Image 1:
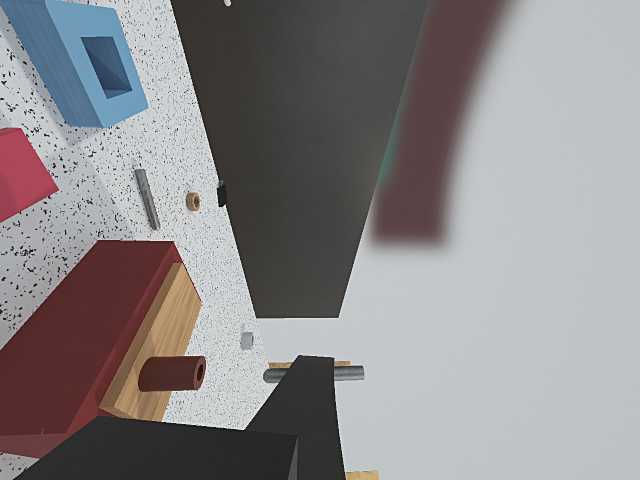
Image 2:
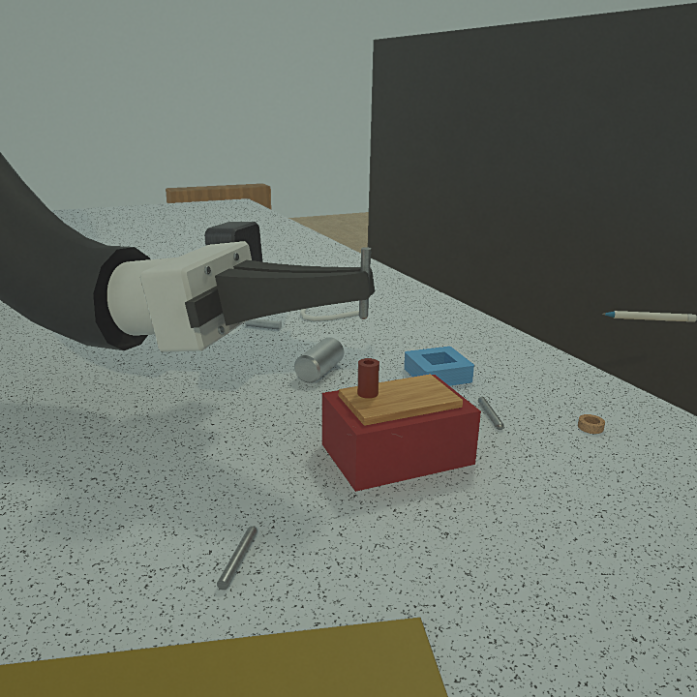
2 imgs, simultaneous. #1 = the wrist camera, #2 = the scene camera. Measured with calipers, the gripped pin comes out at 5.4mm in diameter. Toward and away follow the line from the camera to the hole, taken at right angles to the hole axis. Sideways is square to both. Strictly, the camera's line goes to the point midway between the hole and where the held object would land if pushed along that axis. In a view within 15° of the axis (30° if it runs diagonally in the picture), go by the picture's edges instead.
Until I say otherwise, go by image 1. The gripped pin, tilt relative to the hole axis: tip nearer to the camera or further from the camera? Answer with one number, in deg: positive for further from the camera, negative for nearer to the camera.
-1

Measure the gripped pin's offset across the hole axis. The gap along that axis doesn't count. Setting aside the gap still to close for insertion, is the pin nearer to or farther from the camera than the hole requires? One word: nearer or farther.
nearer
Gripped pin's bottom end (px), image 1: [263, 376]
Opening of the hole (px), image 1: [200, 372]
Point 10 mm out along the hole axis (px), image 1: [225, 371]
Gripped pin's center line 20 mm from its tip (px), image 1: [313, 374]
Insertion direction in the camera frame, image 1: [-1.00, -0.02, -0.08]
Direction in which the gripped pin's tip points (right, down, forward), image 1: [-1.00, -0.02, -0.10]
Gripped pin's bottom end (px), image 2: [363, 319]
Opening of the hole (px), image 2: [368, 362]
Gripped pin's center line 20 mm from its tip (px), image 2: [364, 285]
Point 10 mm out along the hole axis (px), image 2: [369, 346]
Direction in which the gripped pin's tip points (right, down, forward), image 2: [-0.03, 0.92, 0.38]
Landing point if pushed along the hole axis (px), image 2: [362, 361]
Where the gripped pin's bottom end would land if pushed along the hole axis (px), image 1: [195, 377]

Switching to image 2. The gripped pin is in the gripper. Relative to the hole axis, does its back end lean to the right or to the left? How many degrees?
Right, 1 degree

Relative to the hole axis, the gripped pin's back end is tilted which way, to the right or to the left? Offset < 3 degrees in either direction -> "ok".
ok
